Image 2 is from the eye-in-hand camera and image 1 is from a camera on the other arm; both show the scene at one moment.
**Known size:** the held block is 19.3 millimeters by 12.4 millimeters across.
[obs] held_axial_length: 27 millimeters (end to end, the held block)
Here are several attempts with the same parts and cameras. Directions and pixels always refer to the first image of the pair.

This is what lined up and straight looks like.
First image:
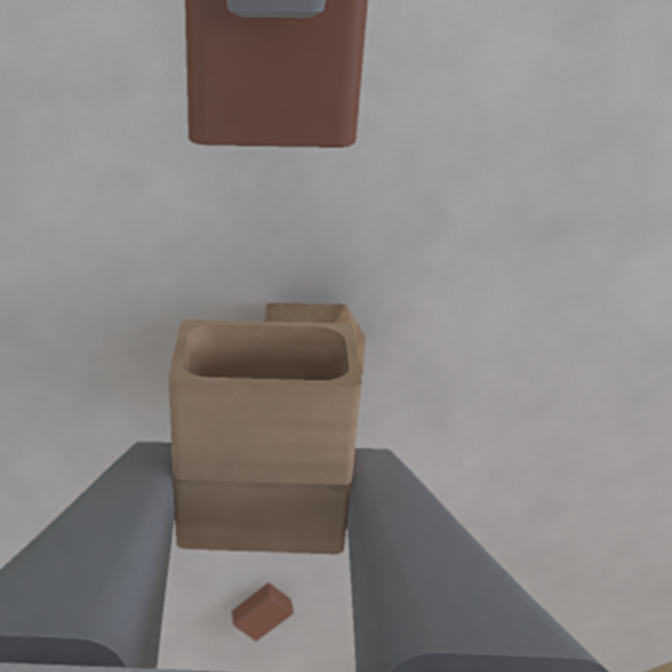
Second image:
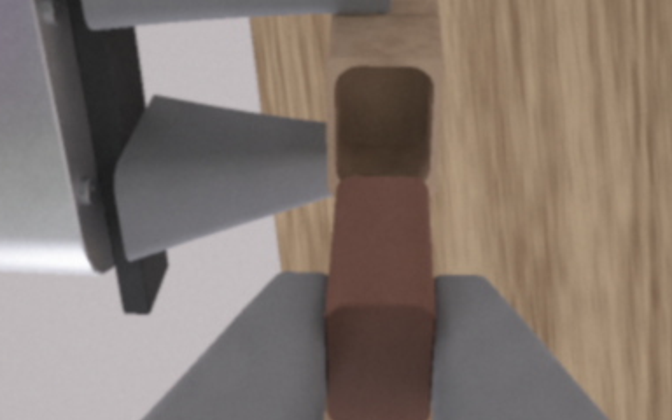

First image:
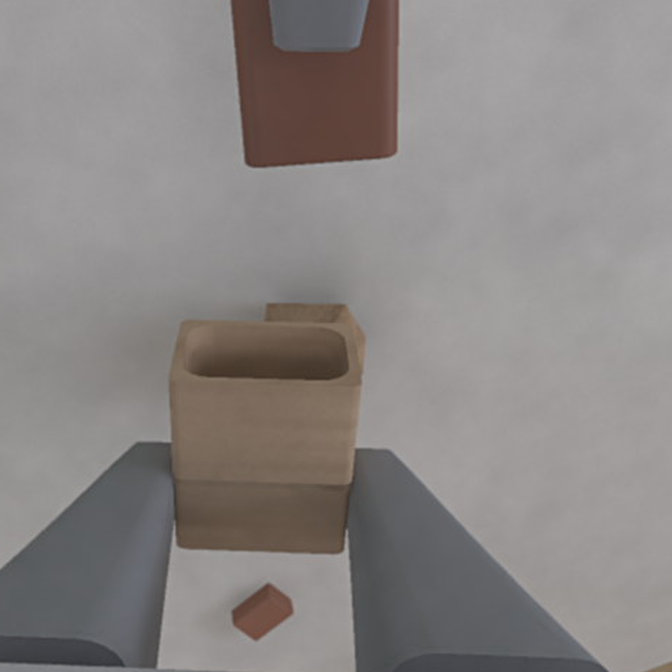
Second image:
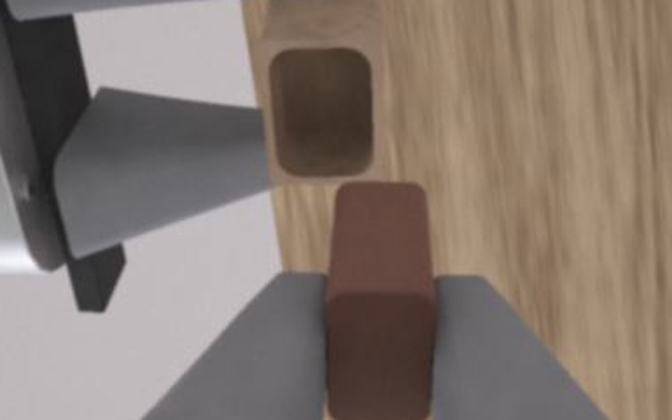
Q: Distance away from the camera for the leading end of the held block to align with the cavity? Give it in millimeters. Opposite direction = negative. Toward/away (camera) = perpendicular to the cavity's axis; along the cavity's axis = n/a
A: -9
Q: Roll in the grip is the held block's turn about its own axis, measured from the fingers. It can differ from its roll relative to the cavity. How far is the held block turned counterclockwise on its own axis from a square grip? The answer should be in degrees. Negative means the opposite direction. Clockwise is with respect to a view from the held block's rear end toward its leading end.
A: 0
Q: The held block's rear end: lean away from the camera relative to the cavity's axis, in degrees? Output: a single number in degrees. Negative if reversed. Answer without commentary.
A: 0
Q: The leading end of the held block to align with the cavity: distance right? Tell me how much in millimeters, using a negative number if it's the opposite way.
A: -6
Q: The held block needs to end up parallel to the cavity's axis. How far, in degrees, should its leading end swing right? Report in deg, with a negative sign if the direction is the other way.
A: -6
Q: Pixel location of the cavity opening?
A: (265, 350)
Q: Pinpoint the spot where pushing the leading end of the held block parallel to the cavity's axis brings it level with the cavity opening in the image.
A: (309, 322)
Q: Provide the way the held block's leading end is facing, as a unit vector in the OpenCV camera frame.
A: [0.10, 0.84, 0.53]
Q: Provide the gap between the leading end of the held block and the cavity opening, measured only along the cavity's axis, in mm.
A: 25 mm
